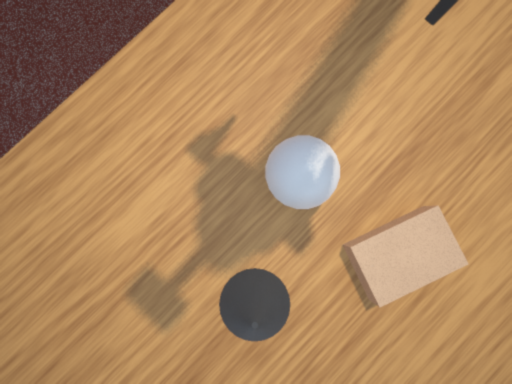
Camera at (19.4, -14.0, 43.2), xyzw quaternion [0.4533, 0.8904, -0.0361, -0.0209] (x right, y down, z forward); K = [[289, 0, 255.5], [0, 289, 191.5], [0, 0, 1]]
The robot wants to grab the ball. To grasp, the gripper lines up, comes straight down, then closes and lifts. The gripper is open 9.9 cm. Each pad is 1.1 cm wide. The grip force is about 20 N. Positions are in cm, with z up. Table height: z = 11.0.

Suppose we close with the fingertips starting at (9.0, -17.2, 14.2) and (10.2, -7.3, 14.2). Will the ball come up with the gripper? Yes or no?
No
